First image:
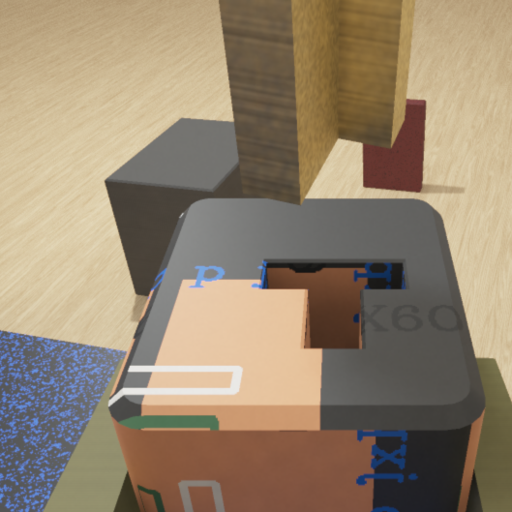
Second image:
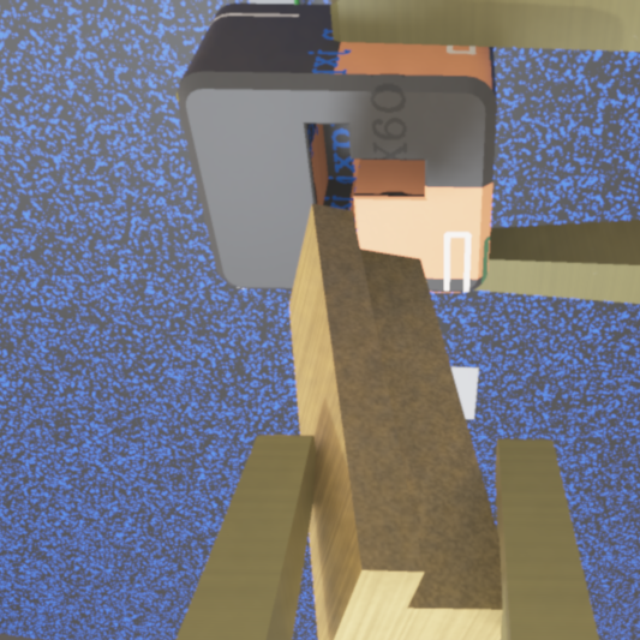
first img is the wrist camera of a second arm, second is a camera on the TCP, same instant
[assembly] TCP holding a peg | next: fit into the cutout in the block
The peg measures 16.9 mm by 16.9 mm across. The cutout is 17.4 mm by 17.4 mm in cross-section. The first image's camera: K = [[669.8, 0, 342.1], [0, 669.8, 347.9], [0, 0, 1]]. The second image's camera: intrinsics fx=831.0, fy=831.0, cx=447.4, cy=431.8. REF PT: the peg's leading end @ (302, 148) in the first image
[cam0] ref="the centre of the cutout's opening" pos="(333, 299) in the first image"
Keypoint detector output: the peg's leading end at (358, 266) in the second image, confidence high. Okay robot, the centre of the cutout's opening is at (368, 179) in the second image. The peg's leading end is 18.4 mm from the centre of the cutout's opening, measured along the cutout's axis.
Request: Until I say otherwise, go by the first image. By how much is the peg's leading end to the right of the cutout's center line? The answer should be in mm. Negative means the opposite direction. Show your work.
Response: Leading end at (302, 148), cutout at (333, 299)
Gap along the axis ≈ 18.4 mm
Pushed straight in, it lands at (308, 299)
Its miss has a component of 25.6 px left
Scale that way ≈ 8.5 px/mm
Offset = 25.6 / 8.5 = 3.0 mm
Final answer: -3.0
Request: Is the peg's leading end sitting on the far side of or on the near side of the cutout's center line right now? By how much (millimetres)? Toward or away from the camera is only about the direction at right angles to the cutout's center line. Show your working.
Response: The first image: leading end at (302, 148), cutout at (333, 299)
The second image: leading end at (358, 266), cutout at (368, 179)
Let g be the gap along the axis, d the offset away from the first image's camera, and s the offset to the right in the first image
s ≈ -3.0 mm
In the first image it looks 15.1 mm out along the axis: 0.82 g + 0.58 d + 0.01 s = 15.1
In the second image it looks 0.4 mm across the axis (right is positive): -0.97 d - 0.23 s = 0.4
Solving: g = 18.2 mm, d = 0.3 mm
Final answer: Far side, 0.3 mm
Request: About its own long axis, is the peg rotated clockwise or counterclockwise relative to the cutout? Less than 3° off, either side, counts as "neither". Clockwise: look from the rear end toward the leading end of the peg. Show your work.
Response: Across its leading end, its midline runs from (224, 133) to (383, 164)
Matched to the cutout, that would run from (218, 148) to (386, 149)
So it's rolled about 17° clockwise
Final answer: Clockwise
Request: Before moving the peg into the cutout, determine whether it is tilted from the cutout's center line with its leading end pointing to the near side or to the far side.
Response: Far side
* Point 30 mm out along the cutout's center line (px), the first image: (331, 24)
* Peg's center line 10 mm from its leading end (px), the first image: (298, 51)
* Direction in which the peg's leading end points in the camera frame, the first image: [-0.01, 0.63, 0.77]
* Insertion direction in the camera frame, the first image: [0.00, 0.77, 0.64]
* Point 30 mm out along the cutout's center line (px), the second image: (351, 299)
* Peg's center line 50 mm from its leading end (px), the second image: (412, 549)
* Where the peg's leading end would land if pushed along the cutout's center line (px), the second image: (368, 196)
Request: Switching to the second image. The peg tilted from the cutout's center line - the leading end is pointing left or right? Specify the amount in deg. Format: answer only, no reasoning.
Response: Left, 11°
